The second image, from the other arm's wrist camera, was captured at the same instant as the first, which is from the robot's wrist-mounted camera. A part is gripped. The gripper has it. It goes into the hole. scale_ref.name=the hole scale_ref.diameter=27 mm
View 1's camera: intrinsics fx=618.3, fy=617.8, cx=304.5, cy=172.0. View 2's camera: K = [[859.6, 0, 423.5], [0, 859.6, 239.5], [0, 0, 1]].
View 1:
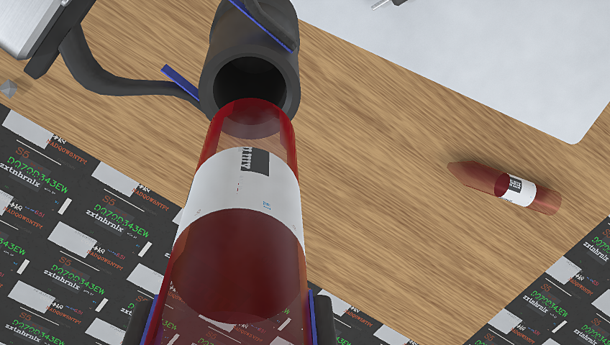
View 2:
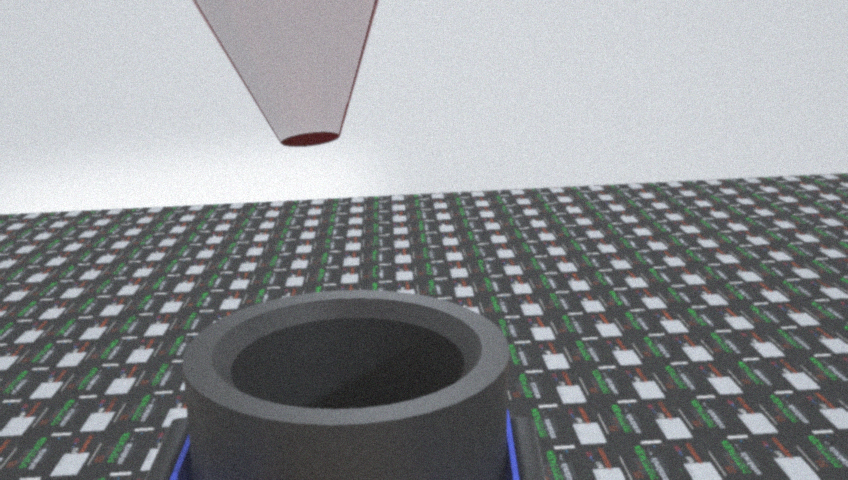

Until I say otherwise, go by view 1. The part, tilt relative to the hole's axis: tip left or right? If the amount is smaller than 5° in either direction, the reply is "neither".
neither
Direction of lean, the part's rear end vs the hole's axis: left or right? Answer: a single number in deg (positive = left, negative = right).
0.5
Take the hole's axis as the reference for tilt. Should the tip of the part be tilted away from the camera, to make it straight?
No
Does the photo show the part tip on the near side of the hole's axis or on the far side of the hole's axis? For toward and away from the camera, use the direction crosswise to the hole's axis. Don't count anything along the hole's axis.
near side
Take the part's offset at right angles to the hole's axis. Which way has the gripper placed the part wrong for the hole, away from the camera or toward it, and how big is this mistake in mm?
Toward the camera, 2.9 mm.
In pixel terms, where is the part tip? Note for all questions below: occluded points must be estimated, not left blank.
(253, 115)
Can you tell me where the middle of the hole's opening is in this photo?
(249, 93)
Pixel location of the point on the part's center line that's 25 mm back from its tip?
(251, 142)
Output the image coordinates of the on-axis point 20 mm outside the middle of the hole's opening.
(247, 117)
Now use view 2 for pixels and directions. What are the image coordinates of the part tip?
(310, 139)
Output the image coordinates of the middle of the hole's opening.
(348, 345)
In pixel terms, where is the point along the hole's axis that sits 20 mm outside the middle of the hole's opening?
(343, 176)
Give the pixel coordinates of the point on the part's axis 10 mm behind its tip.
(297, 45)
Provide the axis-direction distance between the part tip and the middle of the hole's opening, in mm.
24.1
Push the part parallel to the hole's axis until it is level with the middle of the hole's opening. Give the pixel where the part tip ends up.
(318, 344)
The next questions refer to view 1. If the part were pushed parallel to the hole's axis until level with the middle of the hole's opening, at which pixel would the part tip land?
(256, 87)
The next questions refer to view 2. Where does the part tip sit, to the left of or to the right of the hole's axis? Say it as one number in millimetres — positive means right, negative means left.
-3.5
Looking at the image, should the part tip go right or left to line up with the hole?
right
